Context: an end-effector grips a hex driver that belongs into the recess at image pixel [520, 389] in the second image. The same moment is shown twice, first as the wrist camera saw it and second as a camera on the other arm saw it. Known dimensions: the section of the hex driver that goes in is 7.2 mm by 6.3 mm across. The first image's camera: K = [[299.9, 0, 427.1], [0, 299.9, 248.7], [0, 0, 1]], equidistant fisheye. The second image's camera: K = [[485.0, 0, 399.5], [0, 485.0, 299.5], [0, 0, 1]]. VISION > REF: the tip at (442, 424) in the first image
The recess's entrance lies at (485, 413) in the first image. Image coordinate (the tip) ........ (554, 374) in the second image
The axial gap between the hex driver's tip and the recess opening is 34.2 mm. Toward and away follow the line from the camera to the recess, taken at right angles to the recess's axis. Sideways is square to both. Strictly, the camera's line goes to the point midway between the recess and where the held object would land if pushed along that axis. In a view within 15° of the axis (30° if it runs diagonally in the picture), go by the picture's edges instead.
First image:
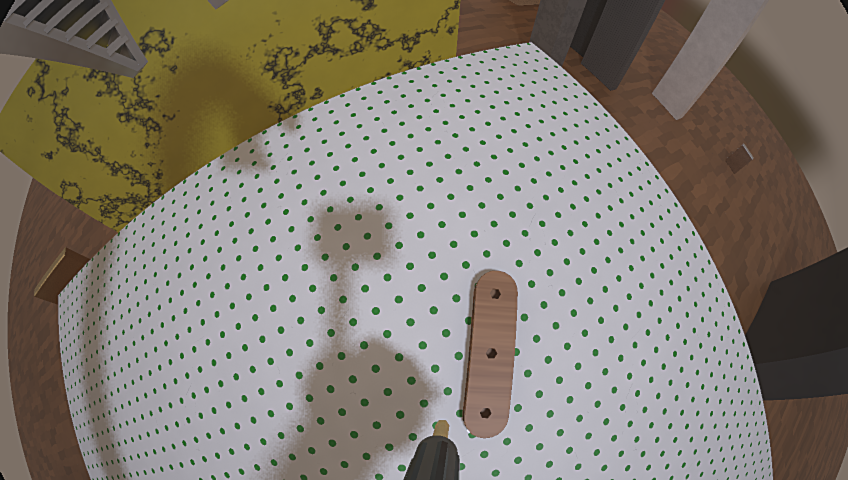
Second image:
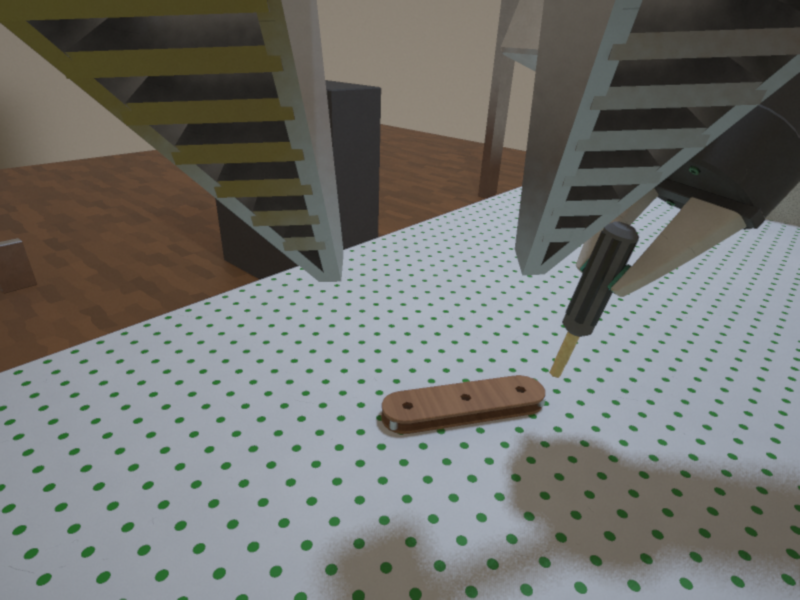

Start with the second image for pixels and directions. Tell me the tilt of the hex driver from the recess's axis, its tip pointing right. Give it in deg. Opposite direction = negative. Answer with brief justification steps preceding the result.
Tip at (554, 374)
50 mm back along its center line: (587, 305)
If it were straight, that would be at (572, 301)
The difference has a component of 15.5 px right
At about 1.95 px/mm, that's 15.5 / 1.95 = 7.9 mm
Its tail end leans asin(7.9 / 50) = 9° that way, so its tip points left
So: -9

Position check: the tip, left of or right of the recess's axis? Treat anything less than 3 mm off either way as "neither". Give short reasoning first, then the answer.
Tip at (554, 374), recess at (520, 389)
Gap along the axis ≈ 34.2 mm
Pushed straight in, it lands at (544, 418)
Its miss has a component of 29.2 px right
Scale that way ≈ 1.6 px/mm
Offset = 29.2 / 1.6 = 18.2 mm
So: right

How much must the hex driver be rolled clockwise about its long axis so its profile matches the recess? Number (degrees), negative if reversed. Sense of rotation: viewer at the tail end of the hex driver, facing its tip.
+6

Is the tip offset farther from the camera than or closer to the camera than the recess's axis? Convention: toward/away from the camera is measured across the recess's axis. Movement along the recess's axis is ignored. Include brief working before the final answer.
The second image: tip at (554, 374), recess at (520, 389)
The first image: tip at (442, 424), recess at (485, 413)
Let g be the gap along the axis, d the offset away from the second image's camera, and s the offset to the right in the second image
s ≈ 18.3 mm
In the second image it looks 13.2 mm out along the axis: 0.8 g + 0.6 d - 0.02 s = 13.2
In the first image it looks -10.7 mm out along the axis: 0.27 g + 0.96 d + 0.1 s = -10.7
Solving: g = 33.9 mm, d = -22.6 mm
So: closer
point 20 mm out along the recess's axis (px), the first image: (492, 419)
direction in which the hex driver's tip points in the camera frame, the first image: [0.11, 0.23, 0.97]
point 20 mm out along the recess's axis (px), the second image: (525, 365)
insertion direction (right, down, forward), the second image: [-0.04, 0.88, 0.48]
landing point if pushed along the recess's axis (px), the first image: (439, 412)

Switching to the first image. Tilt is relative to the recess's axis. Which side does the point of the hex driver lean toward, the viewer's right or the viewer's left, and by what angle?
The viewer's right, 6°

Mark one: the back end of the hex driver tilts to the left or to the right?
left
